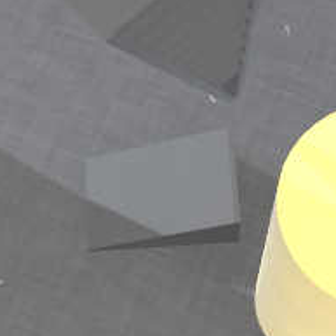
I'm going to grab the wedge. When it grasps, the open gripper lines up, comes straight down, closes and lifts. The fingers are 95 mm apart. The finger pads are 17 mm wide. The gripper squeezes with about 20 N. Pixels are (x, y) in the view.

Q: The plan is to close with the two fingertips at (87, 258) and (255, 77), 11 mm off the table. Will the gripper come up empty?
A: Yes.
